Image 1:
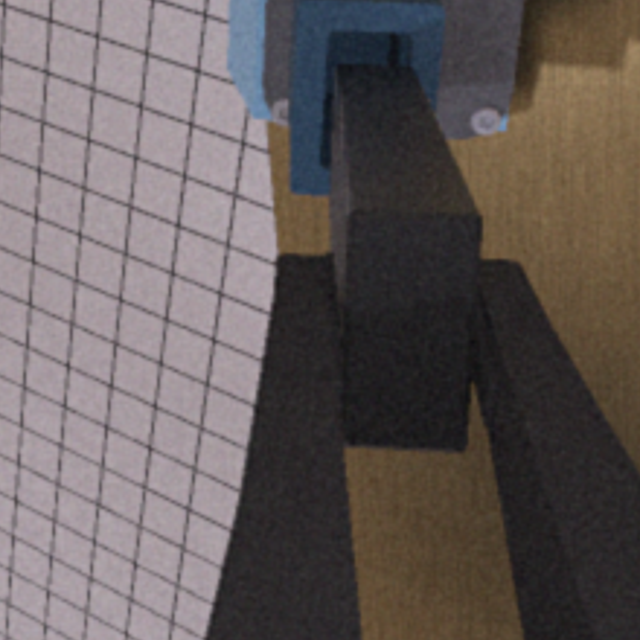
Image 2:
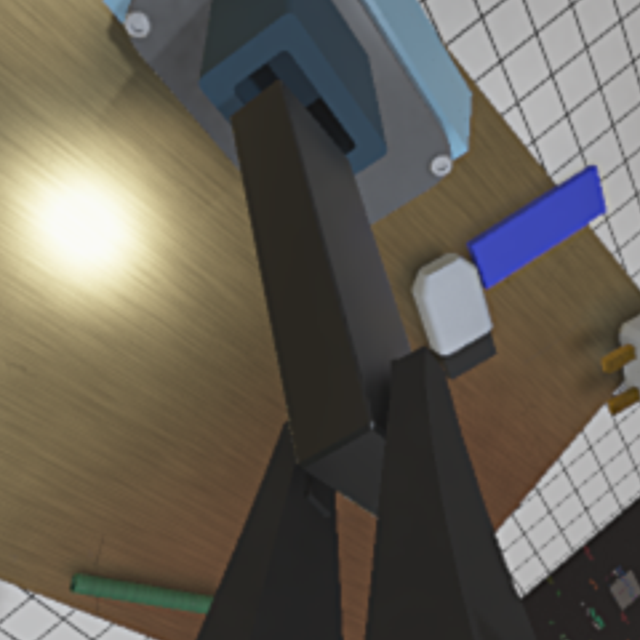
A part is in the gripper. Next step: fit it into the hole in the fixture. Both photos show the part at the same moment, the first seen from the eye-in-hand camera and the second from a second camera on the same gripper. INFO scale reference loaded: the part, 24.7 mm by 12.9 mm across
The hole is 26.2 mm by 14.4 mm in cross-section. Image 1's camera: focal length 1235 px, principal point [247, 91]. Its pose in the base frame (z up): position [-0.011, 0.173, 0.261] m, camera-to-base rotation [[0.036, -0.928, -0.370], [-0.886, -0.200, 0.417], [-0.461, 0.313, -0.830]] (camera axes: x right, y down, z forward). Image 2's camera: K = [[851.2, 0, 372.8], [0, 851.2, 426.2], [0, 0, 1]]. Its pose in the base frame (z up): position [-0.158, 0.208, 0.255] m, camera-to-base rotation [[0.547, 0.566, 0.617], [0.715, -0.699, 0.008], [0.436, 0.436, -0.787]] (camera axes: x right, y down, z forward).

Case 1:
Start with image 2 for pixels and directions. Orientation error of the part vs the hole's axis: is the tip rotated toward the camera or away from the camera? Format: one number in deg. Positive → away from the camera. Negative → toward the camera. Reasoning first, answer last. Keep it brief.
If it were straight, the part would be seen about 26° from end-on
It's seen about 34° from end-on
Its tail end leans 34 - 26 = 8° away from the camera, so its tip points toward the camera
Final answer: -8
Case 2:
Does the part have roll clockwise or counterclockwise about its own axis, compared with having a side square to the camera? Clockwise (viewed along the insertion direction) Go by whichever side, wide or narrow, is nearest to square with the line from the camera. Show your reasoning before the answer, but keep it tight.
Across its tip, its midline runs from [269, 154] to [313, 122]
Square to the camera, that would run from [264, 145] to [318, 131]
So it's rolled about 24° counterclockwise
Final answer: counterclockwise
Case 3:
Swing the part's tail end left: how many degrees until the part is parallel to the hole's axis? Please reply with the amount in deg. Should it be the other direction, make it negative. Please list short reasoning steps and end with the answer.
Tip at [291, 138]
50 mm back along its center line: [336, 307]
If it were straight, that would be at [295, 278]
The difference has a component of 40.4 px right
At about 6.02 px/mm, that's 40.4 / 6.02 = 6.7 mm
Its tail end leans asin(6.7 / 50) = 8° that way, so its tip points left
Final answer: 8
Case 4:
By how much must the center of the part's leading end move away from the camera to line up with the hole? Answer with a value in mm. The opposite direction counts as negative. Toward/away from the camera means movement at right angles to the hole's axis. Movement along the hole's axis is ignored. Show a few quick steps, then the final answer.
Image 2: tip at [291, 138], hole at [296, 118]
Image 1: tip at [371, 137], hole at [365, 103]
Let g be the gap along the axis, d the offset away from image 2's camera, and s the offset to the right in image 2
s ≈ -1.2 mm
In image 2 it looks 3.9 mm out along the axis: 0.41 g + 0.91 d + 0.01 s = 3.9
In image 1 it looks 5.8 mm out along the axis: 0.38 g - 0.63 d - 0.68 s = 5.8
Solving: g = 11.6 mm, d = -0.9 mm
Final answer: 0.9
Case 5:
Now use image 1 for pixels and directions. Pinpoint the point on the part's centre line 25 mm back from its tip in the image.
[378, 175]
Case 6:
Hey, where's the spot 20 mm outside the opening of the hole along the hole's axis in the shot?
[372, 150]
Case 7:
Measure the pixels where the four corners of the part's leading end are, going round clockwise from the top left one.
[339, 66], [409, 69], [401, 207], [333, 203]
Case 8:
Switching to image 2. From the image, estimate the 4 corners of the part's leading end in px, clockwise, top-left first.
[232, 115], [278, 80], [345, 159], [302, 190]
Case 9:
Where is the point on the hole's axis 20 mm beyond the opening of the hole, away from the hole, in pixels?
[298, 162]
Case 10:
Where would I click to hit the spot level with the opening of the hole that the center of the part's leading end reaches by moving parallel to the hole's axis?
[290, 114]
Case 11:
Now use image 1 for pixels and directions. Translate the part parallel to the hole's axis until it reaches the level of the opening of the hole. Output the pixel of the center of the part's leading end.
[366, 111]
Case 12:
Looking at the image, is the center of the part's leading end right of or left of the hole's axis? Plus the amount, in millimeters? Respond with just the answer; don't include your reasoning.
0.1 mm right
